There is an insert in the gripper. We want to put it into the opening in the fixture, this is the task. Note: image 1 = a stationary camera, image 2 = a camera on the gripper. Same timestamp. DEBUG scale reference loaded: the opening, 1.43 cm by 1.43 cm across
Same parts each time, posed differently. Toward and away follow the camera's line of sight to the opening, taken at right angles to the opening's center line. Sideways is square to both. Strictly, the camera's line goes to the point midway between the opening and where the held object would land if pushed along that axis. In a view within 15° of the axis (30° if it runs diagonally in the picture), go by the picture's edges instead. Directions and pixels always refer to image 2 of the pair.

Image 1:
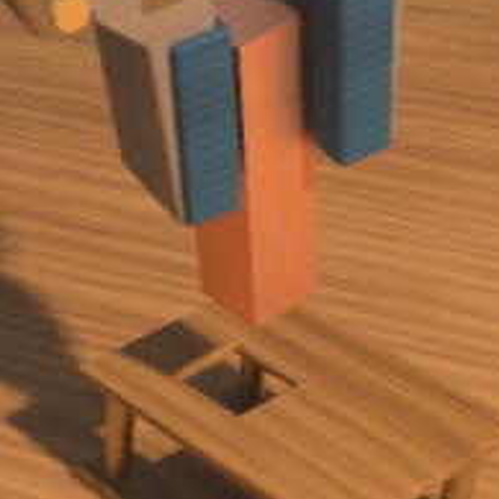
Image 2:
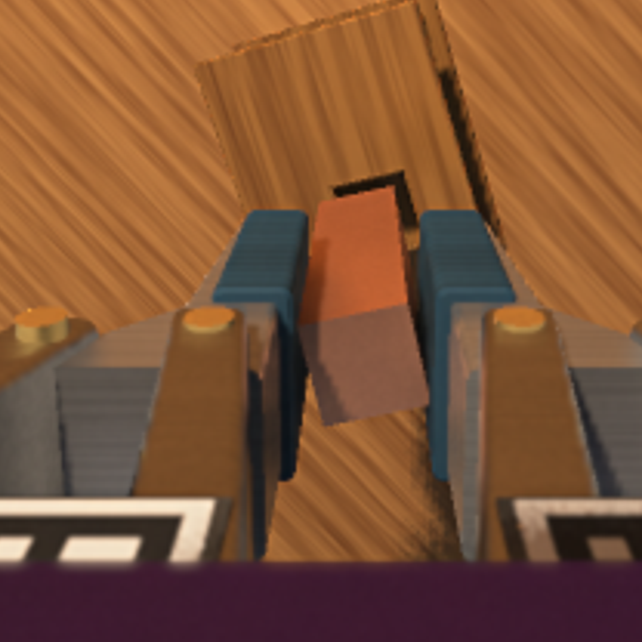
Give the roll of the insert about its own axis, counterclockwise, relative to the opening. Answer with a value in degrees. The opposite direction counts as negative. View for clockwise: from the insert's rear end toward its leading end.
-4.1

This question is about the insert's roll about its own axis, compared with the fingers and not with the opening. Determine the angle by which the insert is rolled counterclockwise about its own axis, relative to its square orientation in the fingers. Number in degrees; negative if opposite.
13.0

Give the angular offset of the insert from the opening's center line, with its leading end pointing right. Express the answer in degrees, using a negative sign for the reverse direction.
-8.7

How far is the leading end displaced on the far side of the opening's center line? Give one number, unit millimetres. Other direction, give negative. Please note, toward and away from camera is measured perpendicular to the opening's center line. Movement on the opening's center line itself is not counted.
-6
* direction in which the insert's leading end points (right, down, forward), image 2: [0.00, -0.21, 0.98]

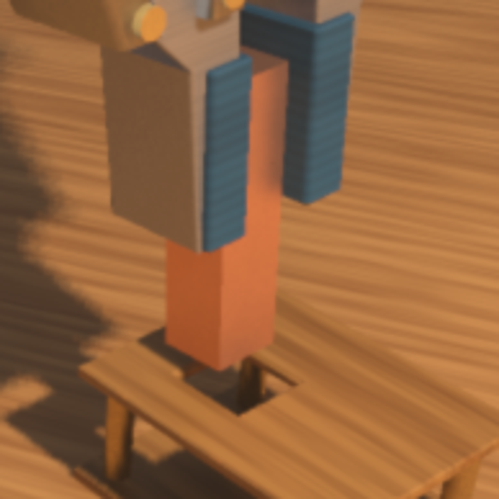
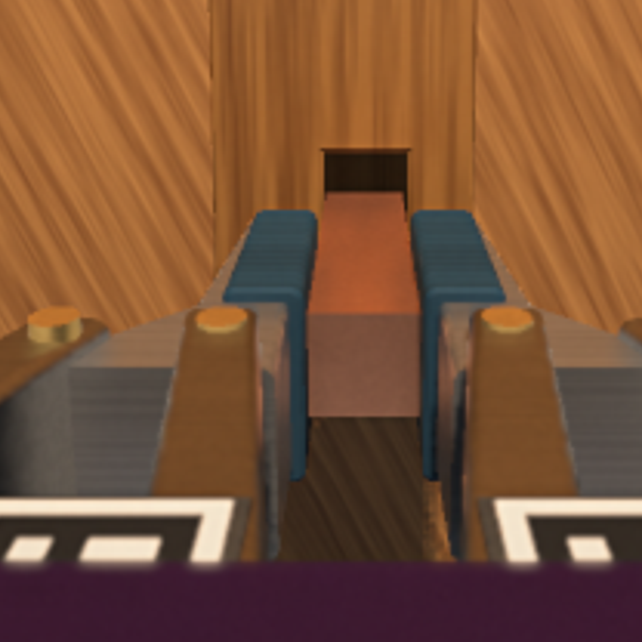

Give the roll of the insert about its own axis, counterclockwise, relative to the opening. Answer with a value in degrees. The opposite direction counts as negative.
0.0

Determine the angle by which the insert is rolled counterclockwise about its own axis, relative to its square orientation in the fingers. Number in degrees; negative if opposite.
0.0

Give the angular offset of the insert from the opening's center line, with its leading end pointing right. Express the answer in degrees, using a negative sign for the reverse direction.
-1.3

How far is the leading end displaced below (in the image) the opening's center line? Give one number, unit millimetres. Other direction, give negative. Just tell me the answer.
5
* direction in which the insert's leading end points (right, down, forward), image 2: [0.00, -0.21, 0.98]

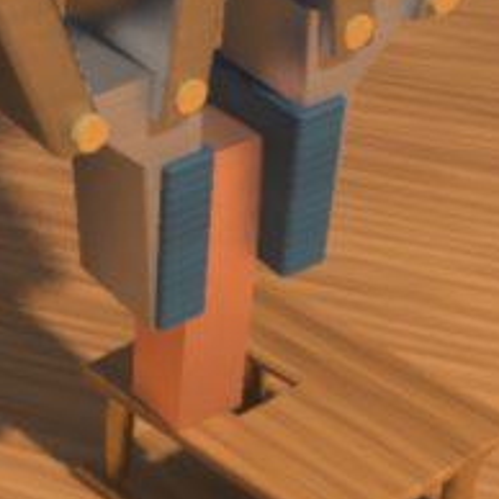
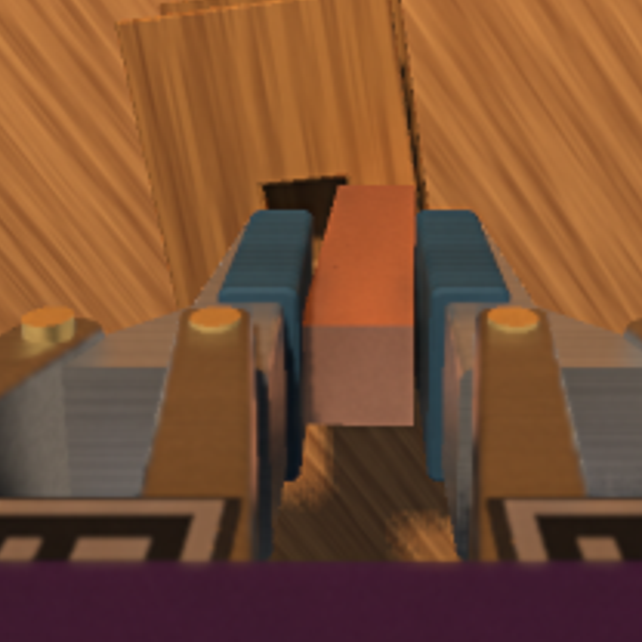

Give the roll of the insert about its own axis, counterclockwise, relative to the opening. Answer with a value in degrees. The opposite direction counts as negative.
-7.2

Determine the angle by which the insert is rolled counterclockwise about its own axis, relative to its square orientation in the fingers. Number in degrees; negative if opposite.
1.1

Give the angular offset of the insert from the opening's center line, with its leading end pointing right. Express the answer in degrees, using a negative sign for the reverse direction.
-1.6

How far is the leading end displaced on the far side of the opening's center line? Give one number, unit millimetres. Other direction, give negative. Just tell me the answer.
-4
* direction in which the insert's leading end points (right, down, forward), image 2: [0.06, -0.26, 0.96]

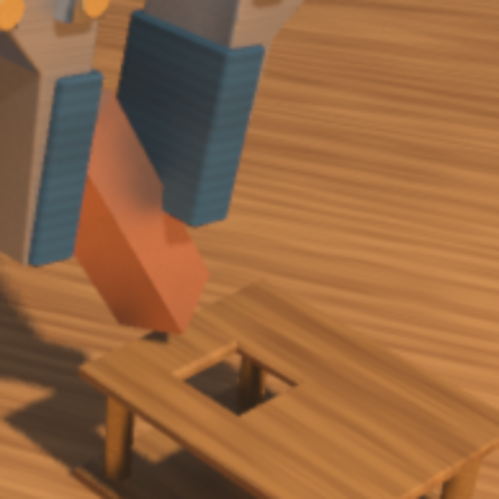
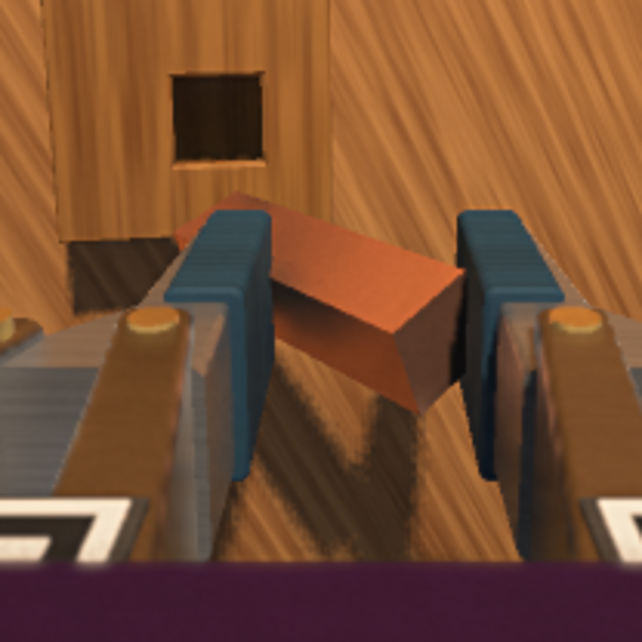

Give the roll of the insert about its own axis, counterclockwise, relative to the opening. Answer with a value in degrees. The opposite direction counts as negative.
21.4

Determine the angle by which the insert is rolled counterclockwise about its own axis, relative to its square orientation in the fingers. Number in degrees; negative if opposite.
21.7

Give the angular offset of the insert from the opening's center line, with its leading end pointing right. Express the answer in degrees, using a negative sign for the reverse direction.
-31.4

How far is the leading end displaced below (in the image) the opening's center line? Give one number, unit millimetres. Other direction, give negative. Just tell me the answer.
19
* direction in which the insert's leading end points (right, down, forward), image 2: [-0.66, -0.15, 0.74]

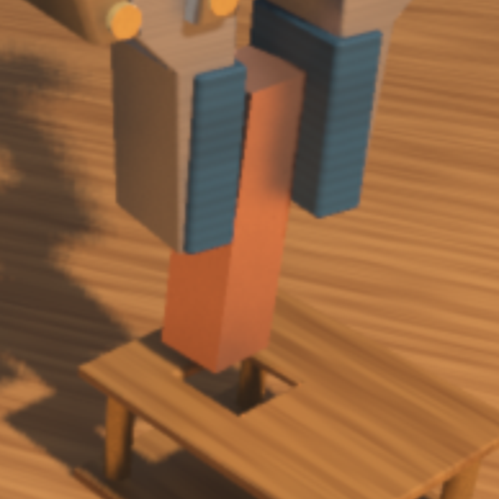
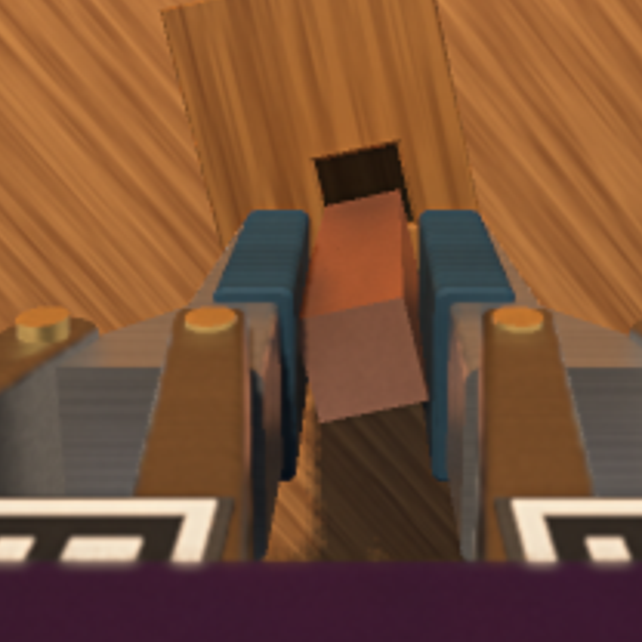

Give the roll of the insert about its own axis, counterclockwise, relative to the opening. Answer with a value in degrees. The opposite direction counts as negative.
1.0

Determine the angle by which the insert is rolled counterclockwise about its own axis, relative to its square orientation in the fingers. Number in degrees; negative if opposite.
13.5

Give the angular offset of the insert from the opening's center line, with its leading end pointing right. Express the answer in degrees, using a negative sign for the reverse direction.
1.4

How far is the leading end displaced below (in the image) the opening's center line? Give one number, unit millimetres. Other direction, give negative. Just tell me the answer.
6
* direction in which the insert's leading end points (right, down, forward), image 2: [0.03, -0.18, 0.98]
